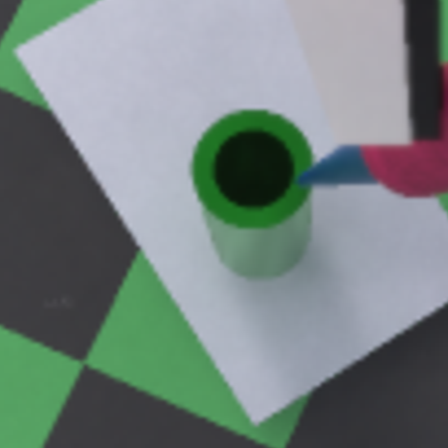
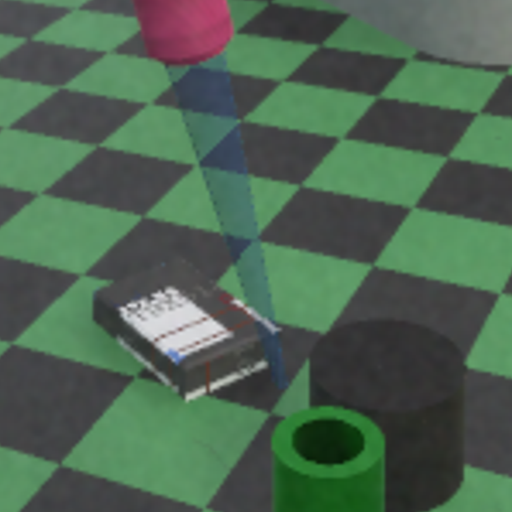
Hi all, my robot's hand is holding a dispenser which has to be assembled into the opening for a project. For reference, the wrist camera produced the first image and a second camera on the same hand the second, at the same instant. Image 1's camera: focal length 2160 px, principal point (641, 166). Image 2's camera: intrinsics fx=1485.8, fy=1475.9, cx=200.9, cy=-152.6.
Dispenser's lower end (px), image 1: (302, 181)
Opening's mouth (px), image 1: (253, 169)
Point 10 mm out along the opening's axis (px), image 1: (251, 150)
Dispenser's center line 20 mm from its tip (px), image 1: (368, 157)
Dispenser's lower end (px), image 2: (282, 386)
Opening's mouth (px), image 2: (328, 441)
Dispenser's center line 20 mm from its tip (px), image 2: (226, 177)
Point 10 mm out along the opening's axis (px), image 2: (327, 339)
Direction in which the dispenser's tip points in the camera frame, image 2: [0.24, 0.95, 0.19]
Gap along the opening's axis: 4.4 mm
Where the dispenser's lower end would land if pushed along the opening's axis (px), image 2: (282, 430)
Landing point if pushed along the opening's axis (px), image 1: (302, 188)
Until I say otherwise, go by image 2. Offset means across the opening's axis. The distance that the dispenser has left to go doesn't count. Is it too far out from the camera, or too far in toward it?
Too far out from the camera, 1.4 mm.
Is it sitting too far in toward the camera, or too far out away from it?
Too far out away from it
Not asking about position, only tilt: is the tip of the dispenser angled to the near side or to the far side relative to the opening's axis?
Near side
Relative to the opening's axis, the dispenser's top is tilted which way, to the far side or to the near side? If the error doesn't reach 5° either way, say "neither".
neither
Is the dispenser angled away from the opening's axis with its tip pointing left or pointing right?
Right
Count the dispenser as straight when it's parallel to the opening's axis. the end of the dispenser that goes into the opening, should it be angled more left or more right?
left
